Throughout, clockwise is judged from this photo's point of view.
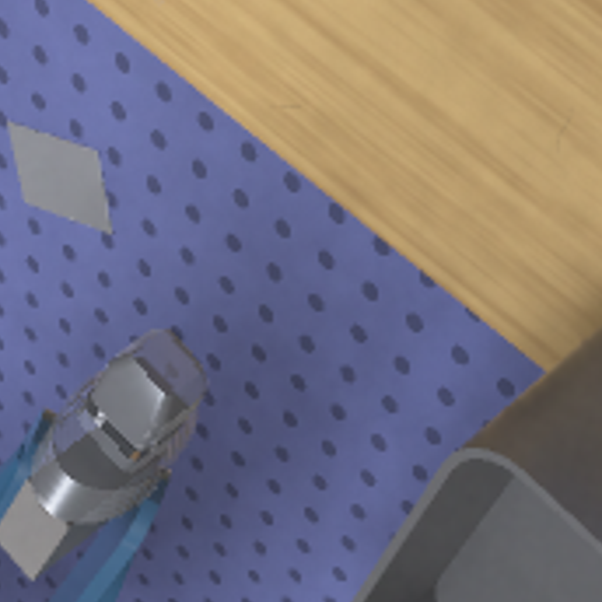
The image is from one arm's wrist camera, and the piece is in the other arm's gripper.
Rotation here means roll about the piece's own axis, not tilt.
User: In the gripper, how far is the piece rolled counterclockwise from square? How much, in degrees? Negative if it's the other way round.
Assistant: -26
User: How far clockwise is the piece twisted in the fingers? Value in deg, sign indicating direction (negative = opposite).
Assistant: 26
